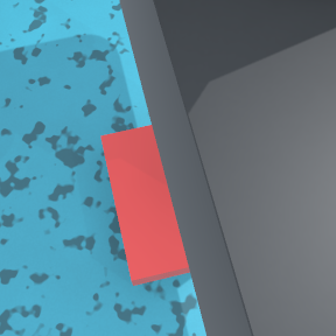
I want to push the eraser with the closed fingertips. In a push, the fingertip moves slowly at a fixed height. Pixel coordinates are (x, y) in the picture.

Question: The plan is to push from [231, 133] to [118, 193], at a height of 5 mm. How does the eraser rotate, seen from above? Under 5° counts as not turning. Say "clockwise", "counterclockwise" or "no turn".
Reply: counterclockwise

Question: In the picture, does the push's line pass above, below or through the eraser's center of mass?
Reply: Above it

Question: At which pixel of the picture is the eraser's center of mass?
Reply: [145, 202]

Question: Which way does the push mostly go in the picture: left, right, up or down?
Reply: left
